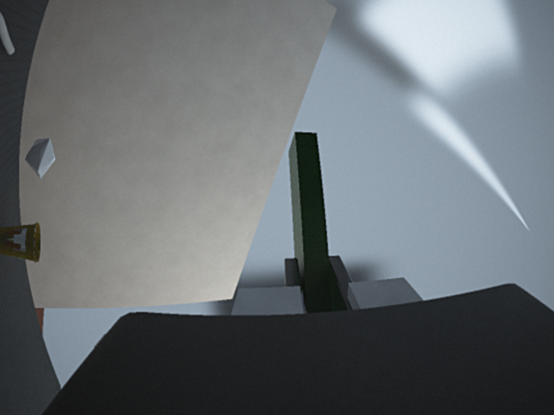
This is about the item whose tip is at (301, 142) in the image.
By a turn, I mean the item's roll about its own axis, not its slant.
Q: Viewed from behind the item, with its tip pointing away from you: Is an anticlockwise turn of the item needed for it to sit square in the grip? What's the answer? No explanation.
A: yes
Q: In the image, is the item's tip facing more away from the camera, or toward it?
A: away
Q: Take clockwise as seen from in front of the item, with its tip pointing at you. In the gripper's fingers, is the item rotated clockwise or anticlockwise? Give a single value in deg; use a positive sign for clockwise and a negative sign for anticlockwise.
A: -9
